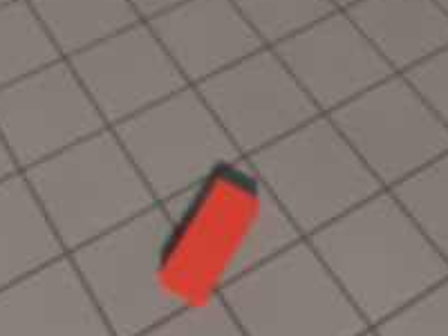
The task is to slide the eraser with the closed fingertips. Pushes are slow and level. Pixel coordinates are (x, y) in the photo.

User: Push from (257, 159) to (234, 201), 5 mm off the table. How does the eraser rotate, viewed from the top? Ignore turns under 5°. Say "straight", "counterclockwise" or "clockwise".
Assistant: straight

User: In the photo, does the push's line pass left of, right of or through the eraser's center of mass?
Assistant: Through it

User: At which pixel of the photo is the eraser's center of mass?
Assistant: (210, 242)

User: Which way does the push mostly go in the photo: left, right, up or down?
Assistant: down
